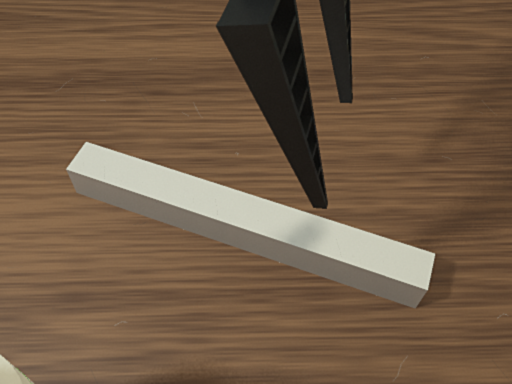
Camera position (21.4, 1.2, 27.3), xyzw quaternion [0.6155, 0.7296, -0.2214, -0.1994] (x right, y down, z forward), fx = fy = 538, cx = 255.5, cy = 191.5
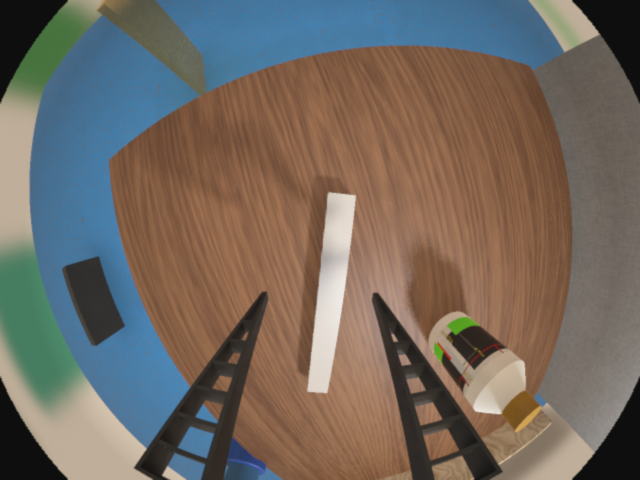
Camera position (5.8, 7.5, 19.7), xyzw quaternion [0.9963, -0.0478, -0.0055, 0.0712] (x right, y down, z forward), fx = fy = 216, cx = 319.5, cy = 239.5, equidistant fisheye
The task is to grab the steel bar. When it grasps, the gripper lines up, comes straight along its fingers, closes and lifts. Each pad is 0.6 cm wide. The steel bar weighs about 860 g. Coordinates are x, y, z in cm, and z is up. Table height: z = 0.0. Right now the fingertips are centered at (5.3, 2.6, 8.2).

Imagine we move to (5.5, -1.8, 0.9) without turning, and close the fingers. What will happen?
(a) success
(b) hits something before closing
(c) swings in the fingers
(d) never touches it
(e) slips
a
